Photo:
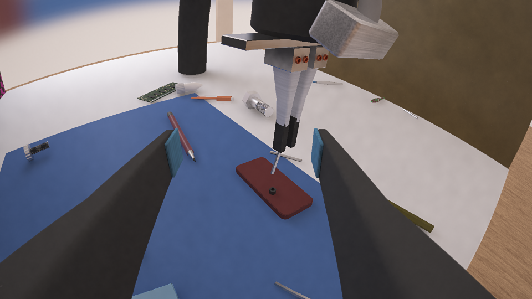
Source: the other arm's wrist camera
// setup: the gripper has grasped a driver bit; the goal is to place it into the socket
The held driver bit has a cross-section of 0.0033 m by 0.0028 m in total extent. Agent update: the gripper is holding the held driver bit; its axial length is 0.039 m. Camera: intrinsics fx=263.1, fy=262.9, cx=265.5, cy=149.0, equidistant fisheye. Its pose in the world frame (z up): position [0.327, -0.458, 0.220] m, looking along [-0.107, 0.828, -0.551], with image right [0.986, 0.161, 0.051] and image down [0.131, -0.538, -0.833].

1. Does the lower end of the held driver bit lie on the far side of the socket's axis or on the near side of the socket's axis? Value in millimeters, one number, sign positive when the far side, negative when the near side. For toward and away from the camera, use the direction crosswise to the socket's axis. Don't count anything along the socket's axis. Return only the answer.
0.2
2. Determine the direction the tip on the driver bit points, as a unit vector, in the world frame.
[-0.21, -0.32, -0.92]
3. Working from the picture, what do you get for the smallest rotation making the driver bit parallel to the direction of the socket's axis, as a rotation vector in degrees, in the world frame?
[19, -12, 0]
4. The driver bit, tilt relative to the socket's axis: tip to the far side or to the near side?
near side
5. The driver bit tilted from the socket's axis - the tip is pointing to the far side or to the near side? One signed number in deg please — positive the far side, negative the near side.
-18
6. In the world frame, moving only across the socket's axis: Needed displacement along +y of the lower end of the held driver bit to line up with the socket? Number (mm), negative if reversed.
0.0
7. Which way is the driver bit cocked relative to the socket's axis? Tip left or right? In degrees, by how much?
left, 14°
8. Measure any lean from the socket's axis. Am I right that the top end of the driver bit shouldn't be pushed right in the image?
Yes
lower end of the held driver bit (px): (272, 173)
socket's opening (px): (272, 189)
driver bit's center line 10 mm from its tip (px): (275, 163)
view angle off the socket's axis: 48°
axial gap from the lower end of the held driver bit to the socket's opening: 18.3 mm
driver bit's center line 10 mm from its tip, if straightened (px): (272, 164)
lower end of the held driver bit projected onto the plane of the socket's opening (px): (270, 189)
